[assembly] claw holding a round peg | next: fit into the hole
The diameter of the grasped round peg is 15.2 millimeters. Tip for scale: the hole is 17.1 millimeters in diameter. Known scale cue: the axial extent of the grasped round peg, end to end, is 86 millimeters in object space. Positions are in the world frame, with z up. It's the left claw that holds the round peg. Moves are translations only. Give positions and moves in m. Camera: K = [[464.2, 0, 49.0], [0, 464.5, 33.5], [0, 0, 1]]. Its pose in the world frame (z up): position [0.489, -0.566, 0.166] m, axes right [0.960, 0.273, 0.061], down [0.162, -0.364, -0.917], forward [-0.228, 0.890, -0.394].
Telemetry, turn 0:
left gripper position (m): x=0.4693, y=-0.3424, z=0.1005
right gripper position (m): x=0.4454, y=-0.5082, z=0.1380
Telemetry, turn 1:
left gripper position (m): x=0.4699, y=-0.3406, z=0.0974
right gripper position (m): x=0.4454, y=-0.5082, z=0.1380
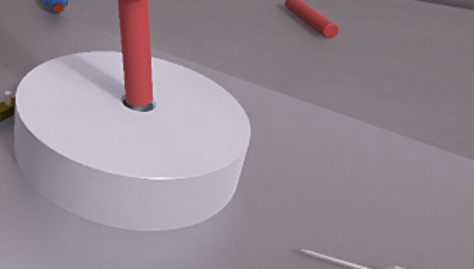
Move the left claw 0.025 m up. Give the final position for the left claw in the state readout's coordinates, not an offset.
x=0.4699, y=-0.3406, z=0.1224
